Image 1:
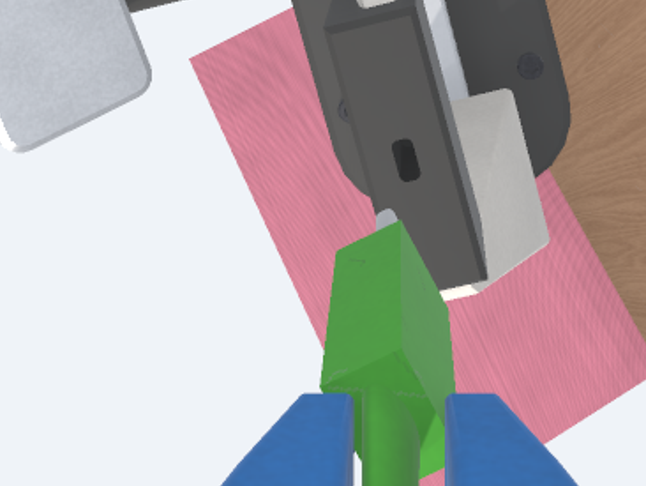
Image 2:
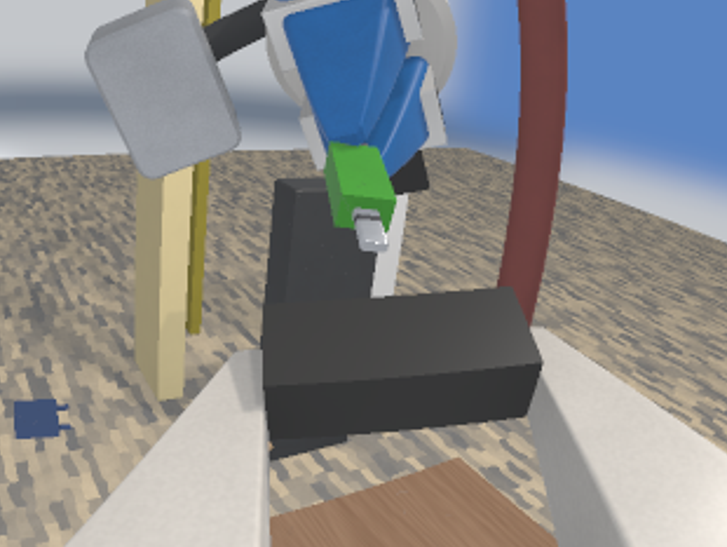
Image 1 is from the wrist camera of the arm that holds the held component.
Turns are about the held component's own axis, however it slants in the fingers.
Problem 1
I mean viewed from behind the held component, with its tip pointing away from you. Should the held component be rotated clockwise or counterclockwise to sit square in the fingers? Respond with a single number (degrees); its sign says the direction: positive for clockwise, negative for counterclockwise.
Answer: 27
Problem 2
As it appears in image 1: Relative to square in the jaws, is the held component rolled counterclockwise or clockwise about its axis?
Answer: counterclockwise
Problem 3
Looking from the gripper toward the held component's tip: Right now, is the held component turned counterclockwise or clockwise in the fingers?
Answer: counterclockwise
